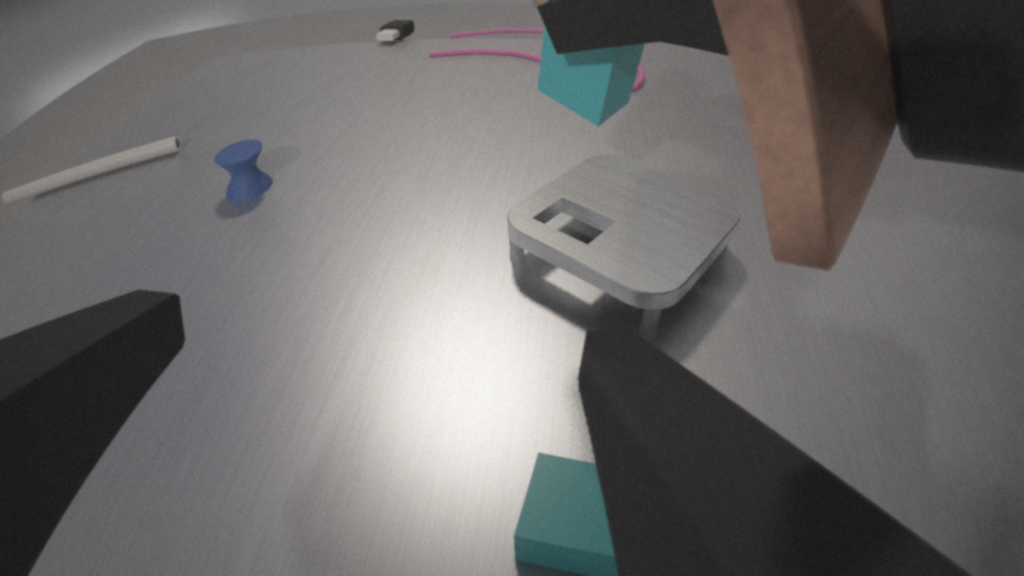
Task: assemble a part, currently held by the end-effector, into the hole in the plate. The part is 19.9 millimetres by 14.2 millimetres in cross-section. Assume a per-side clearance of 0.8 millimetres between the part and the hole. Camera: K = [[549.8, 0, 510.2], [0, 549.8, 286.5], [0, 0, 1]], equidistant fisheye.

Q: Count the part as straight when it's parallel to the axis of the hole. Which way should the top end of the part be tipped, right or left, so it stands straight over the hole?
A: It should be tipped left.

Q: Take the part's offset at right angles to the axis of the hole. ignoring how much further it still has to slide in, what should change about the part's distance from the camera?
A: make it farther

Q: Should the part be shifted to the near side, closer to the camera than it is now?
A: No

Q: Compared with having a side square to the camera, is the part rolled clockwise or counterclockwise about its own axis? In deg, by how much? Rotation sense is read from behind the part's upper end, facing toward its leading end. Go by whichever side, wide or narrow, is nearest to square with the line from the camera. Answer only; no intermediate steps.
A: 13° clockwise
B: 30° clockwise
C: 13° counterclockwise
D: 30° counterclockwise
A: B

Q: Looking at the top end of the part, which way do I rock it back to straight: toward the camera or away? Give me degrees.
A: Away from the camera, 17°

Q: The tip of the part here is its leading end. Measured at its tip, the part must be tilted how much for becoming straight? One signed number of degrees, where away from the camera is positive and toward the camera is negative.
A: -17°
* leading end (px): [583, 96]
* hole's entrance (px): [574, 219]
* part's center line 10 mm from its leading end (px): [589, 66]
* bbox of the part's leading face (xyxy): [537, 68, 628, 126]
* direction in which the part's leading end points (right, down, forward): [-0.06, 0.51, 0.86]
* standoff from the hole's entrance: 43.9 mm
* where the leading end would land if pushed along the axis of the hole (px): [575, 230]
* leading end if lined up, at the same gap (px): [581, 88]
